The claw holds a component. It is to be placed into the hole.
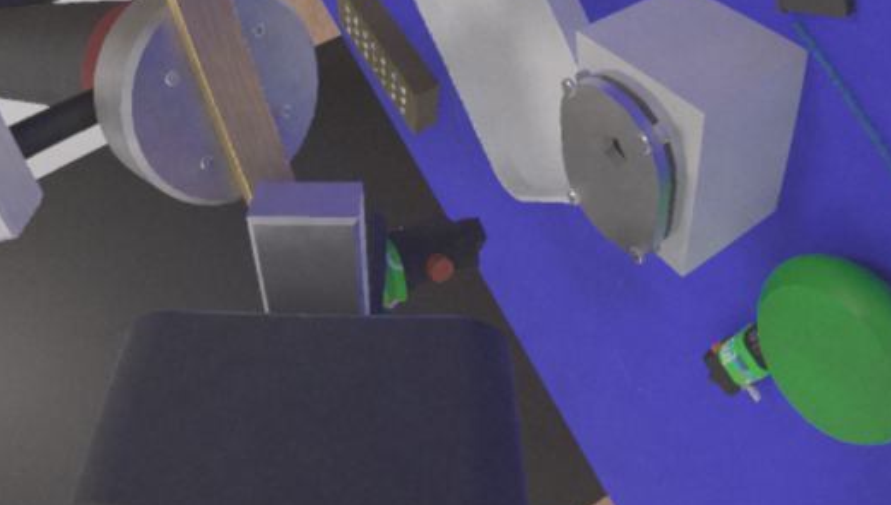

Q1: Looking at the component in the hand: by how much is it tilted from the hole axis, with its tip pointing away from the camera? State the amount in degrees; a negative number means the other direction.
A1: +8
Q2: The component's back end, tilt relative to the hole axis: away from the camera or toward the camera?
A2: Toward
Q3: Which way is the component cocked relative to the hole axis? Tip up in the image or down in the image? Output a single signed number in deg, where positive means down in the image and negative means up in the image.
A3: +8
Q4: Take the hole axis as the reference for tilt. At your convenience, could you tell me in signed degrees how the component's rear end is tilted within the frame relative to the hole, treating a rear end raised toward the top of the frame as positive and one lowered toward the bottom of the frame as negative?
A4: +8°
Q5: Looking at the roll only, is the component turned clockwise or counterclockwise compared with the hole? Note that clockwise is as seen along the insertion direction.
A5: Counterclockwise
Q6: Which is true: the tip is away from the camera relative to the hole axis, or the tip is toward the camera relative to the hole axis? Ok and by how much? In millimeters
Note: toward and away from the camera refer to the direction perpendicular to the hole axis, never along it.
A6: Toward, 1 mm
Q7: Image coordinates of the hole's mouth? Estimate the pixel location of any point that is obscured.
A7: (613, 151)
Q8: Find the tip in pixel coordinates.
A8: (477, 231)
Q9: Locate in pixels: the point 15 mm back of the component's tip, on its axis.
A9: (418, 252)
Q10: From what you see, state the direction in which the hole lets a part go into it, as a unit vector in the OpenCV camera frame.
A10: [0.87, -0.43, 0.23]
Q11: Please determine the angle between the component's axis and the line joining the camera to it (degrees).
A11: 65 degrees
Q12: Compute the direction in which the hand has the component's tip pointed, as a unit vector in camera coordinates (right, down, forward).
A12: [0.90, -0.27, 0.35]
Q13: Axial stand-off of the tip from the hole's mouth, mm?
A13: 41 mm
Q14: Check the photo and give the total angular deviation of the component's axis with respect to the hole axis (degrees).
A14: 12 degrees
